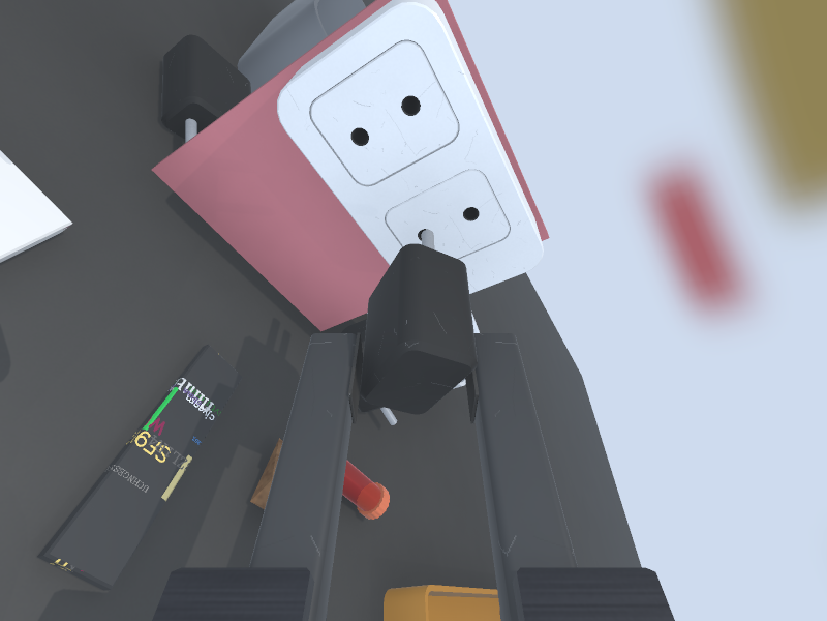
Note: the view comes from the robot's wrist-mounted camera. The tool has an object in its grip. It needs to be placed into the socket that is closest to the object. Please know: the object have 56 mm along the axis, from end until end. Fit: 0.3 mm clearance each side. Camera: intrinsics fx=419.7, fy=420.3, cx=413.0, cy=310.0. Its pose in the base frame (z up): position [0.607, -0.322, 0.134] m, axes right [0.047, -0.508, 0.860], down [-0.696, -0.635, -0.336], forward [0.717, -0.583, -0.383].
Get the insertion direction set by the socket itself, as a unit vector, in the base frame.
[1.00, 0.00, 0.00]

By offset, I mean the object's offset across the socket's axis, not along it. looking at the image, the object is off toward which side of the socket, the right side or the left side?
the left side

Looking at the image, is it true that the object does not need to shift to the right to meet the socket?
No

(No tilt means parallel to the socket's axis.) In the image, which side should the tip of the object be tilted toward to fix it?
Right

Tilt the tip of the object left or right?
Right

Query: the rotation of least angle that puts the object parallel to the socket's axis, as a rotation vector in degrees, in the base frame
[0, 0, -6]

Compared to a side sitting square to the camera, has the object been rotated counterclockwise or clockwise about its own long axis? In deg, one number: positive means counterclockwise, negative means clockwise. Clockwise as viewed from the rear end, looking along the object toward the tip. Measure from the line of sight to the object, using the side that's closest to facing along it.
-27

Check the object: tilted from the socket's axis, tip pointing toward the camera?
Yes

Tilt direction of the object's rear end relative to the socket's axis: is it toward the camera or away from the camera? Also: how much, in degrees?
Away, 5°

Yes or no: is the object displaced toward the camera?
No

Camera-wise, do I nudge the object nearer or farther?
nearer

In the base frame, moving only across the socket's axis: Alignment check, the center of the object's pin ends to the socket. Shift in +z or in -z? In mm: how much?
+z, 13 mm

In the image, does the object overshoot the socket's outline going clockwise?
No.

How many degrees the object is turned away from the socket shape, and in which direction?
32° counterclockwise

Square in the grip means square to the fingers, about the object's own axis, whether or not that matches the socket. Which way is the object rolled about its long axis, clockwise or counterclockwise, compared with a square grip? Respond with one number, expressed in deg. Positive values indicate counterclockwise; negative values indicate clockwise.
-27
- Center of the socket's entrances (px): (447, 225)
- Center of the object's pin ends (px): (415, 252)
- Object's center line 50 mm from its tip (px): (415, 367)
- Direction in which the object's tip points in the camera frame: [0.00, -0.76, 0.65]
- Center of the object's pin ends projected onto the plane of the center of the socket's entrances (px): (416, 237)
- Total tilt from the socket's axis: 6°
